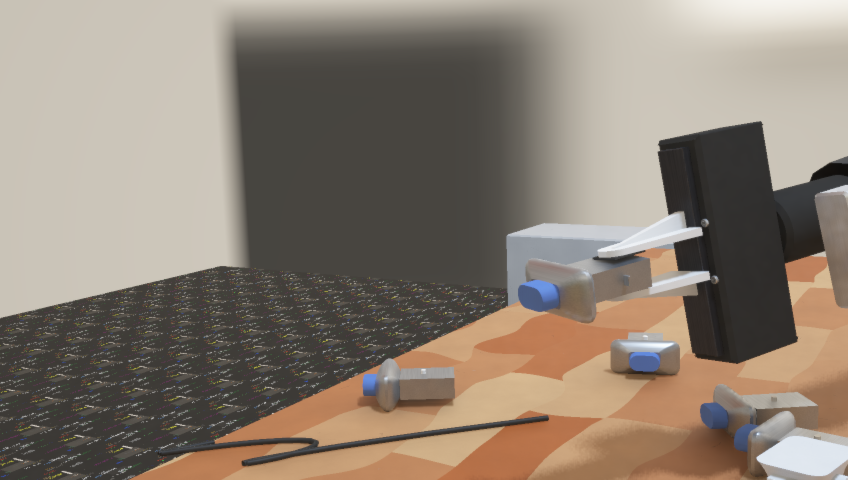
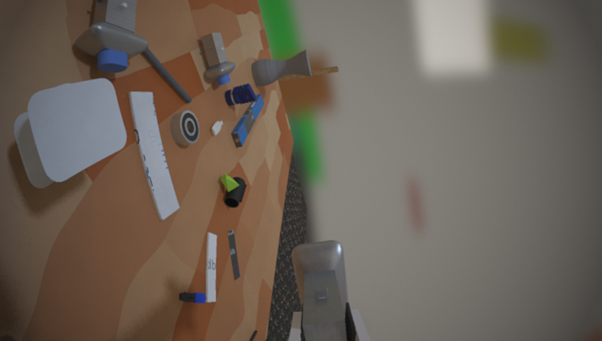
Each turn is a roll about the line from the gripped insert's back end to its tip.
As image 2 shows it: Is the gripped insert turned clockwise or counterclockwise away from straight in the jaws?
Counterclockwise
